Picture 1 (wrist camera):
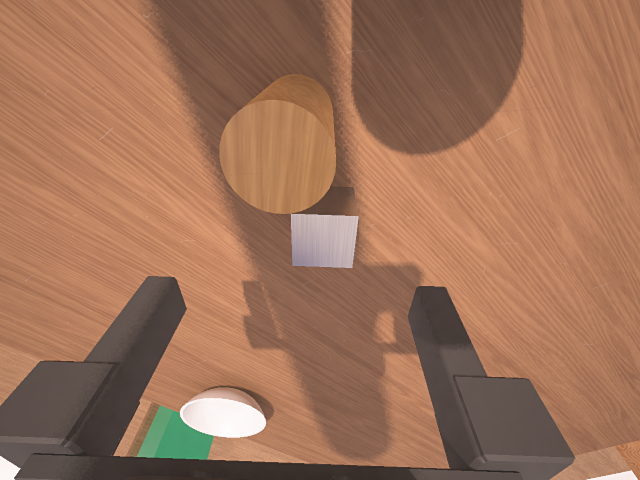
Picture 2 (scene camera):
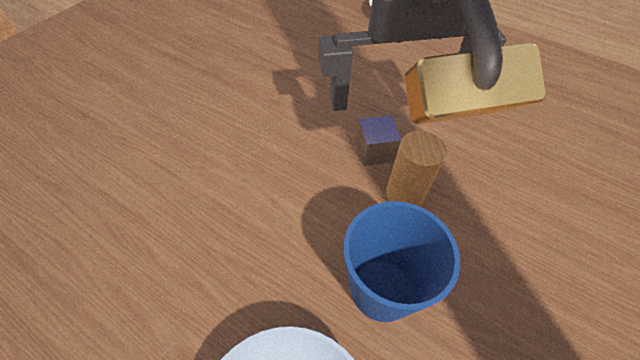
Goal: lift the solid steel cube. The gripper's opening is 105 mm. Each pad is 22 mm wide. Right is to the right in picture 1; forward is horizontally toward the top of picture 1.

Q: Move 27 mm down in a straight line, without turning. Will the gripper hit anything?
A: No.
